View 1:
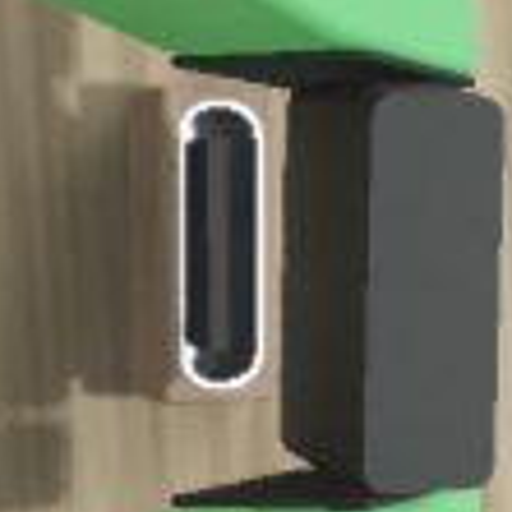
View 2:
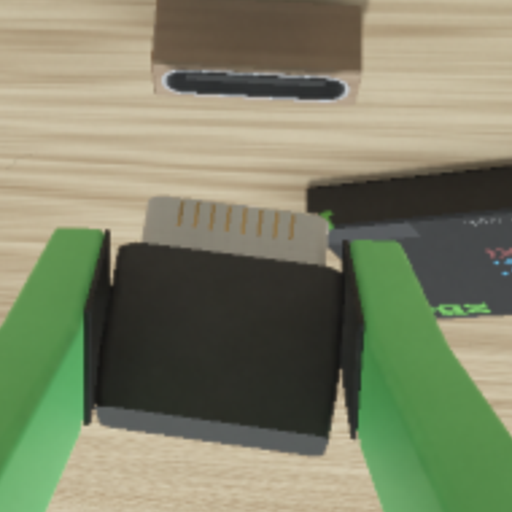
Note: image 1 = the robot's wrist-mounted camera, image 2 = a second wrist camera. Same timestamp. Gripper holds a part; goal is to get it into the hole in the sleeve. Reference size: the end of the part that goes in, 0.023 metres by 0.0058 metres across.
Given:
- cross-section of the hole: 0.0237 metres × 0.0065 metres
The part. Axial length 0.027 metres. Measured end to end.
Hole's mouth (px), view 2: (254, 85)
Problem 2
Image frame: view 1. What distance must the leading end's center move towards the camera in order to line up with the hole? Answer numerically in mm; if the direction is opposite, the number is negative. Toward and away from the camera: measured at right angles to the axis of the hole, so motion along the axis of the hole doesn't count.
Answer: 2.0
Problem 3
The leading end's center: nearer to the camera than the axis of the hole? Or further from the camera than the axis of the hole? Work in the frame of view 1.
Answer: Further
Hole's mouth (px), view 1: (221, 244)
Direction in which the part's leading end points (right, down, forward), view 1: [-0.41, -0.07, 0.91]
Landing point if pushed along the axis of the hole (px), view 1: (243, 260)
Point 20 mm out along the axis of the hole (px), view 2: (247, 229)
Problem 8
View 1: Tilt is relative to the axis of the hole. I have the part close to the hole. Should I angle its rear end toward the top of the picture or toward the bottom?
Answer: Top
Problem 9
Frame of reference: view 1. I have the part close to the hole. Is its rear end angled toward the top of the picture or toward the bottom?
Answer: Bottom
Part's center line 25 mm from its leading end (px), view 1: (422, 291)
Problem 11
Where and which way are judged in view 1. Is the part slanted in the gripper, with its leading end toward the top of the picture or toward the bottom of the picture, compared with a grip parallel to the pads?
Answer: Up
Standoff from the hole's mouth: 17.2 mm
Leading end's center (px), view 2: (237, 213)
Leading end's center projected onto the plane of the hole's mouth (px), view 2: (244, 91)
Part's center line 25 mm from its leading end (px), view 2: (213, 410)
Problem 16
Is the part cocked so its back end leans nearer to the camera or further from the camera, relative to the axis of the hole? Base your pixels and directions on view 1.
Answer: Nearer
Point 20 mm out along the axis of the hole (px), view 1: (304, 245)
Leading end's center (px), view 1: (315, 262)
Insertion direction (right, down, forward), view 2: [0.08, -0.88, 0.48]
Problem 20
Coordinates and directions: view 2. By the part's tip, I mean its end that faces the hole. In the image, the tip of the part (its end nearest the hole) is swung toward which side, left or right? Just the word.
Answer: right
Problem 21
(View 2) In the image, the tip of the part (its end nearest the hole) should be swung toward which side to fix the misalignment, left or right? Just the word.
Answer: left
